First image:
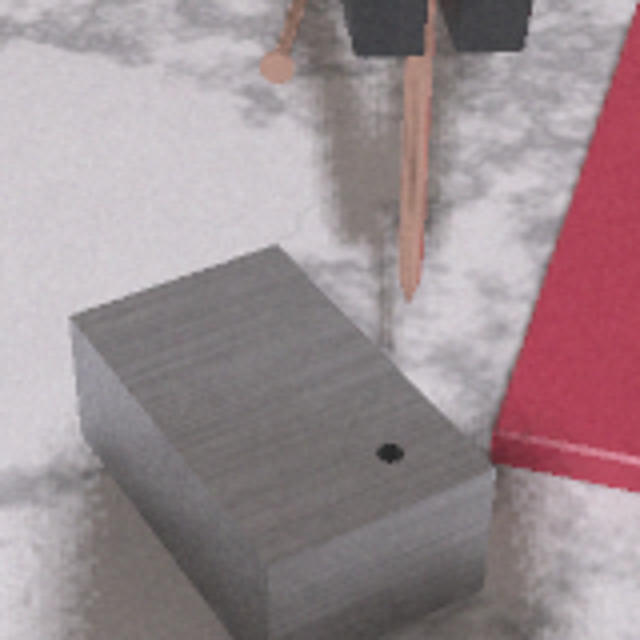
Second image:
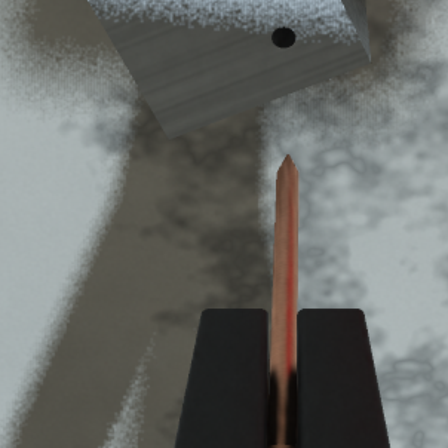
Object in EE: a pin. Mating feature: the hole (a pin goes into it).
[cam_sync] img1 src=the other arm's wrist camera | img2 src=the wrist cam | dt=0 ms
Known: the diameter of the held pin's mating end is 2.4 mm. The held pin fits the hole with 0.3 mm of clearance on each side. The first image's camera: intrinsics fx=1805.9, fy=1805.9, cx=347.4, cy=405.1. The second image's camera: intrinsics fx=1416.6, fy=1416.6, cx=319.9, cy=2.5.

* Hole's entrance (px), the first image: [390, 453]
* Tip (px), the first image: [408, 303]
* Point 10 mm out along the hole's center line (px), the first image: [393, 381]
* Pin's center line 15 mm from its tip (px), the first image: [414, 173]
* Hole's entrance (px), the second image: [283, 37]
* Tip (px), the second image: [288, 155]
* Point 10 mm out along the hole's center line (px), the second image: [283, 80]
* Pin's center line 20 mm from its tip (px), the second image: [285, 274]
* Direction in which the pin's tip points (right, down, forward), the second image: [-0.01, -0.47, 0.88]
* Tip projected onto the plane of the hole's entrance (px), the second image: [288, 53]
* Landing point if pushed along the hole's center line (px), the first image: [399, 467]

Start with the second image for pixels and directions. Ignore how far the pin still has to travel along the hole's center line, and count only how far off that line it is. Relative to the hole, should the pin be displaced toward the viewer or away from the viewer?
Toward the viewer

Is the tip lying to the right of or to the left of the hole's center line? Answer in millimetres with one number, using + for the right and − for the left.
0.6

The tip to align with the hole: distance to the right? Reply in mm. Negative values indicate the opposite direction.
-0.6

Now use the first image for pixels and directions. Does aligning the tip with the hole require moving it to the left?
Yes

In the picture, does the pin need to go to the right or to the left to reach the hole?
It needs to go to the left.
